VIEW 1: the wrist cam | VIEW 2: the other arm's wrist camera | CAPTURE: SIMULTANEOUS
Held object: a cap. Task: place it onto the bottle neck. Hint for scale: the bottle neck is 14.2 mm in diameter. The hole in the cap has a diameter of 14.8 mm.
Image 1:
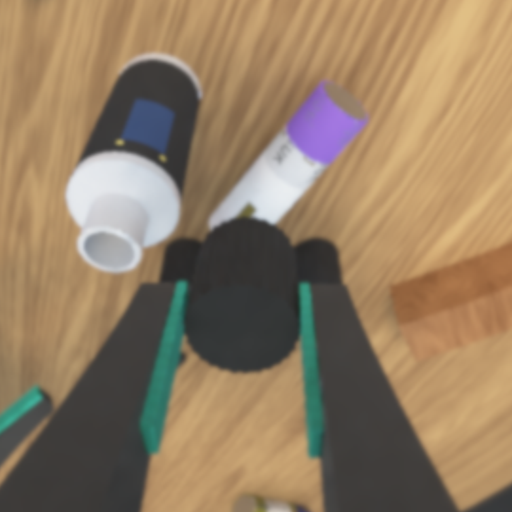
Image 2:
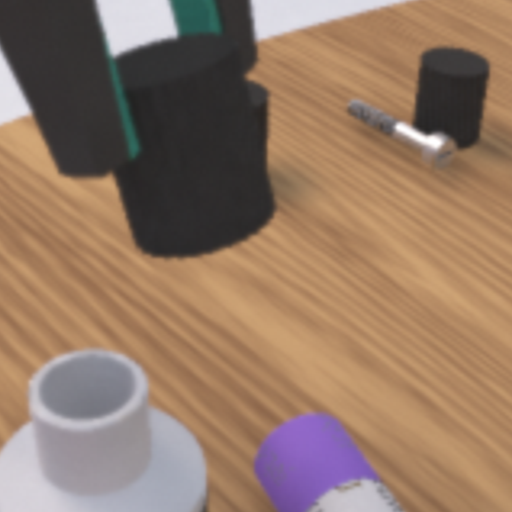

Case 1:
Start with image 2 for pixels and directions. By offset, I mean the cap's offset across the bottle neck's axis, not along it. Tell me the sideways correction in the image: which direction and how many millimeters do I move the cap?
Left, 15.6 mm
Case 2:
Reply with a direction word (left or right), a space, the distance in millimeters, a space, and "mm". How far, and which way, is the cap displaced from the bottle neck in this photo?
right 15.6 mm
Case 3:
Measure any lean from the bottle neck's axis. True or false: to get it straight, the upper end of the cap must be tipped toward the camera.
True
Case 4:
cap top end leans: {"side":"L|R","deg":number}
{"side":"L","deg":13}
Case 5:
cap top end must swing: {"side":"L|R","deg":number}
{"side":"R","deg":13}
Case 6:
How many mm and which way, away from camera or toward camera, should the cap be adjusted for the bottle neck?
26.2 mm toward the camera.
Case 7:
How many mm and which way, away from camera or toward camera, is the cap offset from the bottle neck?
26.2 mm away from the camera.
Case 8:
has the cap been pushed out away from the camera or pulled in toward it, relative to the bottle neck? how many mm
pushed out away from the camera, 26.2 mm
